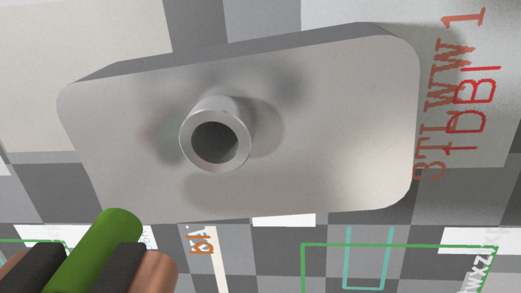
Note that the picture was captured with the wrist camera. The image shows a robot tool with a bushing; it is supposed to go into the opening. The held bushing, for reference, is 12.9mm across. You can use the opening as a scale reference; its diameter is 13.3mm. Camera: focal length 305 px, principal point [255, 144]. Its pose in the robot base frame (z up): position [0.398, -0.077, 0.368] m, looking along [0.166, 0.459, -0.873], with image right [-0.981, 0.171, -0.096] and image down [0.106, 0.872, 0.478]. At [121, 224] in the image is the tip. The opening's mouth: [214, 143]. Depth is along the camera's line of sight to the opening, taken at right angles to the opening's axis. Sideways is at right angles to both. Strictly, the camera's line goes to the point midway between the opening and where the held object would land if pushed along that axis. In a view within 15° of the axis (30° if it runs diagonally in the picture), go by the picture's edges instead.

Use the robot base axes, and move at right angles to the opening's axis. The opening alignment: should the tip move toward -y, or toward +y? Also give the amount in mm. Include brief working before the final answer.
Move to the right ≈ 10.9 mm, along [-0.75, 0.66, 0.00]
Move further from the camera ≈ -33.1 mm, along [0.66, 0.75, 0.00]
y: 10.9 × 0.66 + -33.1 × 0.75 = -17.6 mm
Answer: -y, 17.6 mm

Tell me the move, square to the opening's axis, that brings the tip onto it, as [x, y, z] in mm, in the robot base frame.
[-30.1, -17.6, 0.0]

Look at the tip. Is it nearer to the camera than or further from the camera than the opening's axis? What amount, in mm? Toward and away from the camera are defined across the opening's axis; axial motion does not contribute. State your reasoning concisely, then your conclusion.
Tip at [121, 224], opening at [214, 143]
Gap along the axis ≈ 10.3 mm
Pushed straight in, it lands at [136, 201]
Its miss has a component of 88.0 px further from the camera
Scale that way ≈ 2.66 px/mm
Offset = 88.0 / 2.66 = 33.1 mm
Answer: further, 33.1 mm

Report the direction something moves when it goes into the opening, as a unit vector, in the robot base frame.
[0.00, 0.00, -1.00]
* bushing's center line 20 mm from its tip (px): [80, 287]
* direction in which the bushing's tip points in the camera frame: [0.09, -0.49, 0.87]
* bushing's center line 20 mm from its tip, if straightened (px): [79, 286]
